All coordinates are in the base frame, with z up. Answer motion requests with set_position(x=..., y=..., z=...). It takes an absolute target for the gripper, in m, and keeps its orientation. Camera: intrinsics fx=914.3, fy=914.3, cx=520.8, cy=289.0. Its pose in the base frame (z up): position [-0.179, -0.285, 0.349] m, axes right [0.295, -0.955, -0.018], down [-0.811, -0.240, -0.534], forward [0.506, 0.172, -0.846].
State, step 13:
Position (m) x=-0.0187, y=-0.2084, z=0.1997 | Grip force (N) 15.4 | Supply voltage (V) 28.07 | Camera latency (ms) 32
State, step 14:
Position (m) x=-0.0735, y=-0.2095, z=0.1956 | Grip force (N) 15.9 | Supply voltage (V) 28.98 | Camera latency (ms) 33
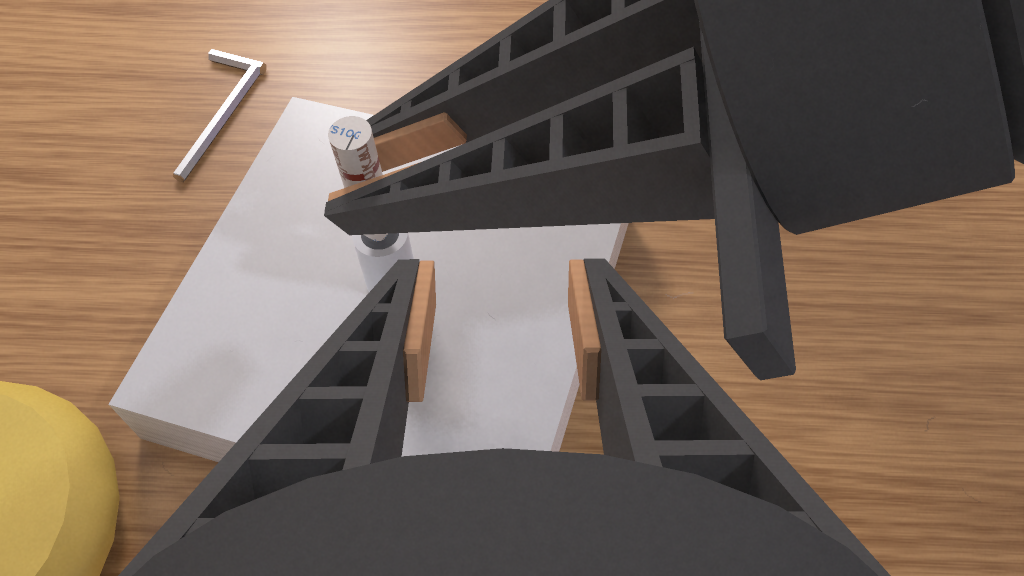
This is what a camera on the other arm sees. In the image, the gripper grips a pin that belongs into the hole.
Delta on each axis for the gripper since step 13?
x=-0.0548, y=-0.0011, z=-0.0041
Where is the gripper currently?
x=-0.0735, y=-0.2095, z=0.1956
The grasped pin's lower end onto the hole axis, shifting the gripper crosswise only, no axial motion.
set_position(x=-0.0726, y=-0.2094, z=0.1956)
